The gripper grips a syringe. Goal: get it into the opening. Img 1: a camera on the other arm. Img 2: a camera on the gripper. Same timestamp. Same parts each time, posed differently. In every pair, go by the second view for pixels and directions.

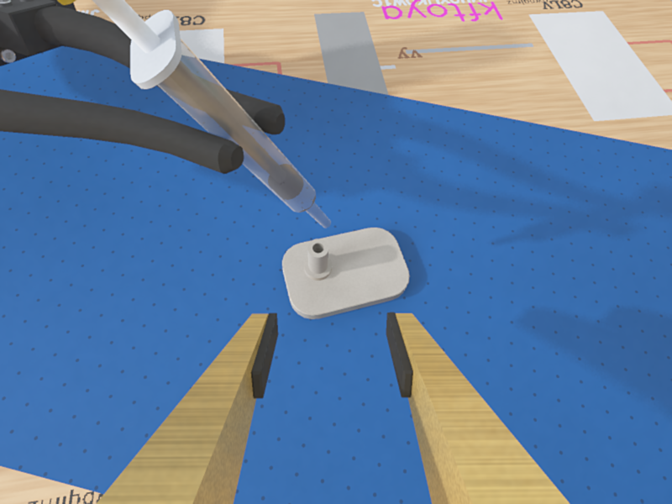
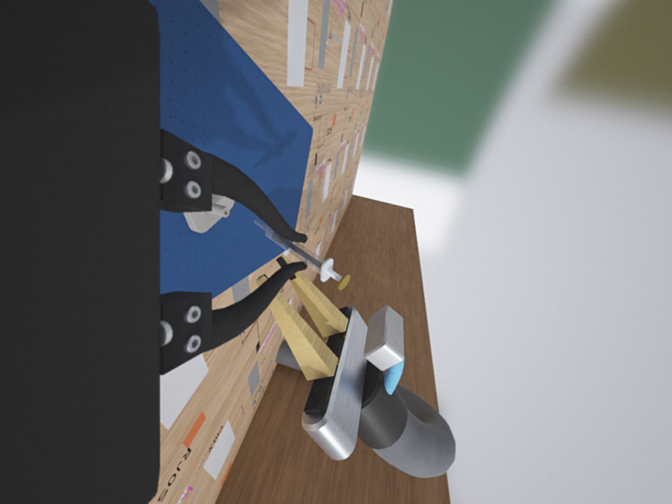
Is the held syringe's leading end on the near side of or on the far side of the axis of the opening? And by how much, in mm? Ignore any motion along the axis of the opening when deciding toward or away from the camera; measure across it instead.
Far side, 4.0 mm

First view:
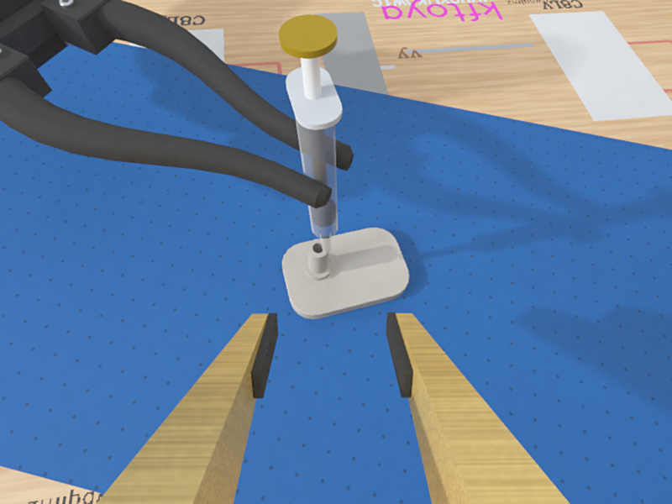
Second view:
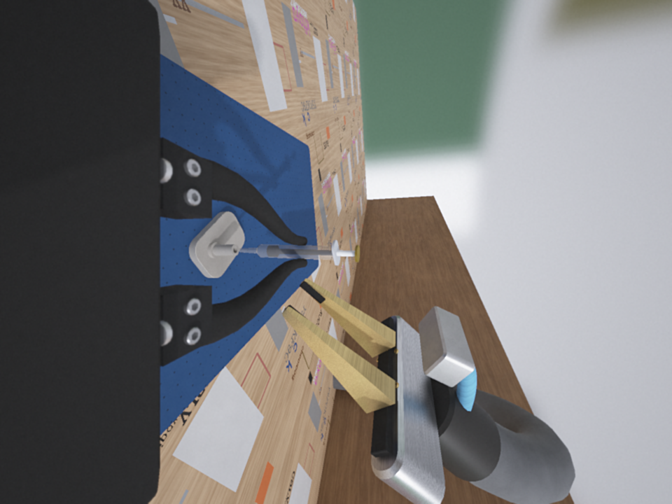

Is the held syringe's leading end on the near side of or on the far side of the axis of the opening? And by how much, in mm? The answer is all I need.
Far side, 4.1 mm

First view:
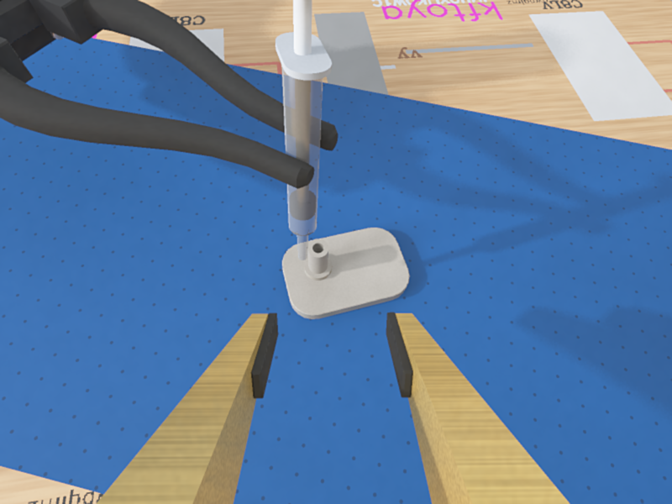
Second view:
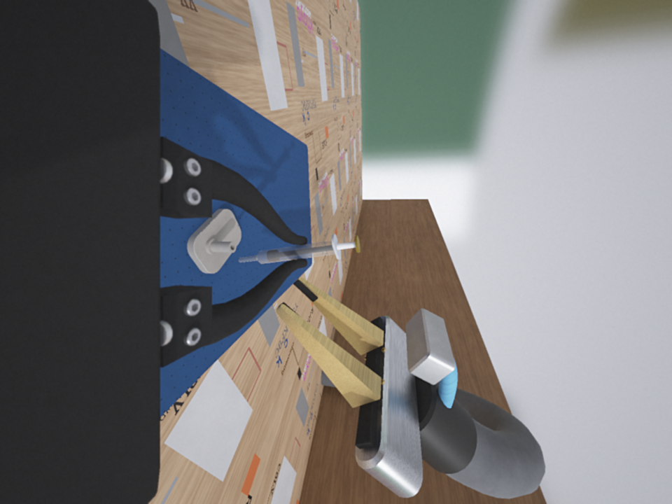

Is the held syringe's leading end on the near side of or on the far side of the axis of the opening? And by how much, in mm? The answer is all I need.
Near side, 1.3 mm

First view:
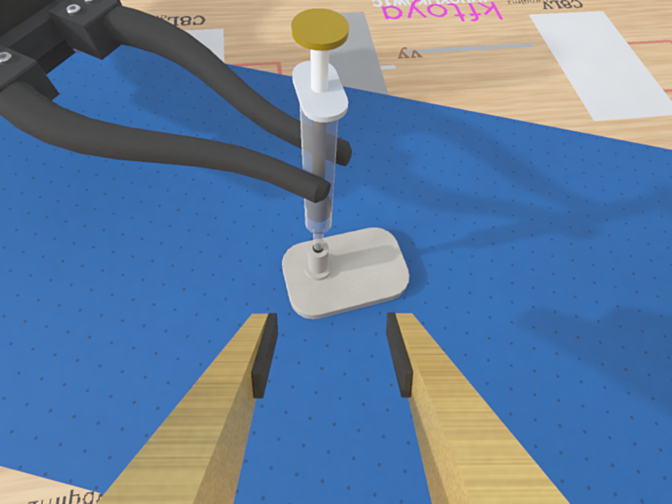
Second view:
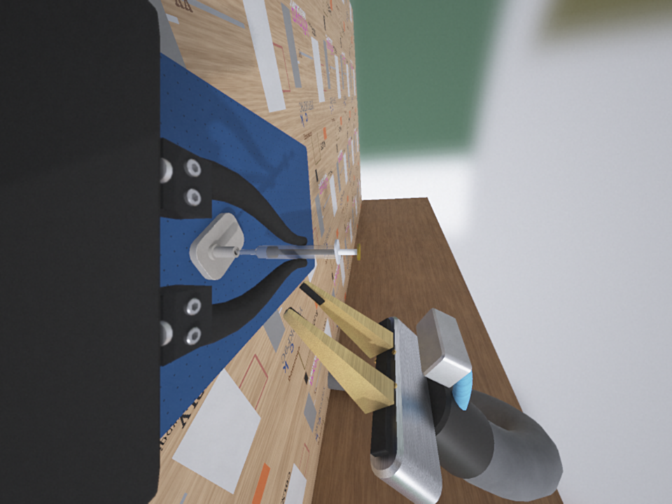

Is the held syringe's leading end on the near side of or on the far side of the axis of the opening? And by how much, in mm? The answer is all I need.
0.0 mm

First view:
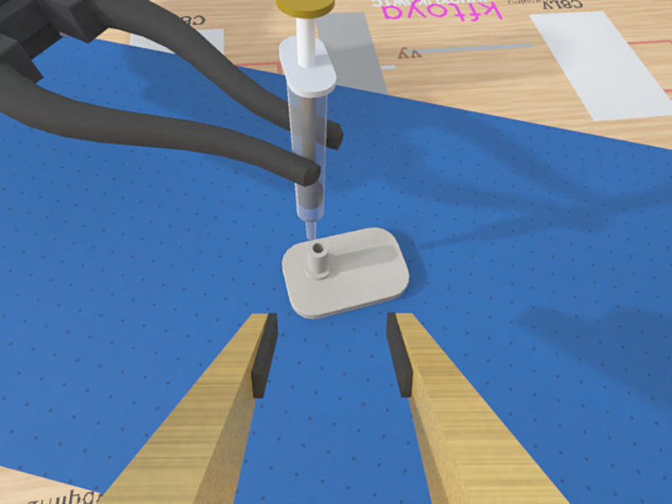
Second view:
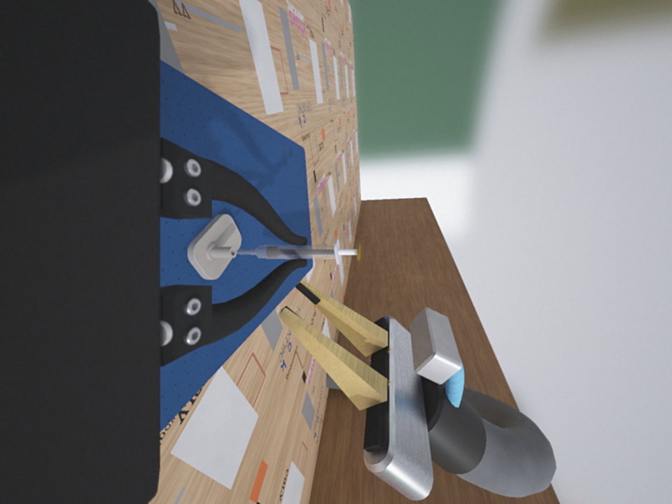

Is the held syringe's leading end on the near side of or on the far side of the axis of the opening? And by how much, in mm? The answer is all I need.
Near side, 3.5 mm

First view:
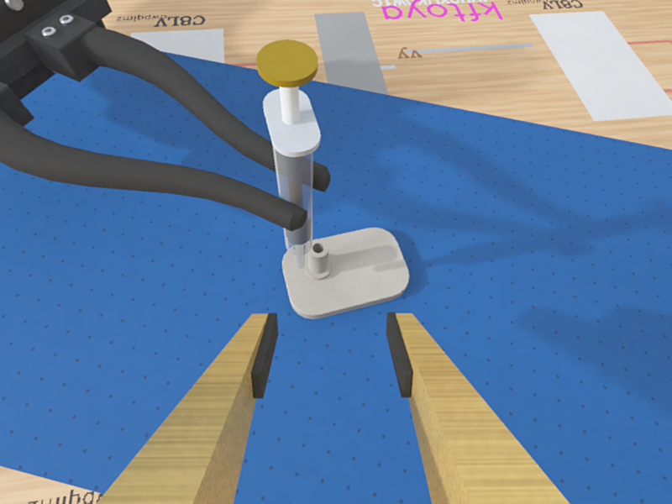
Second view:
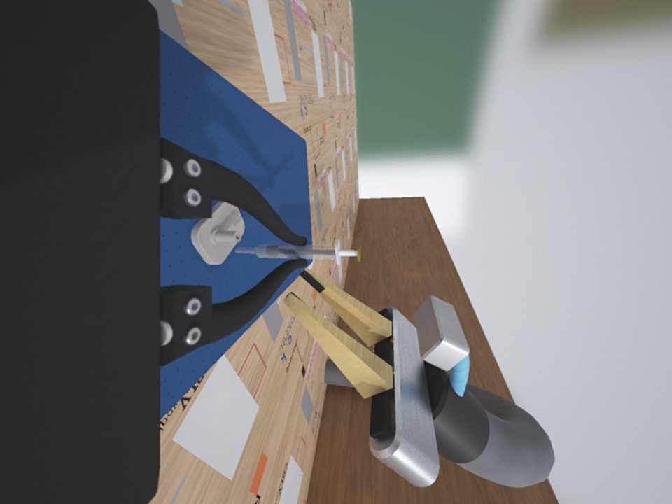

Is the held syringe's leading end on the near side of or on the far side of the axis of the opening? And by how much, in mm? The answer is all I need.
Near side, 2.9 mm
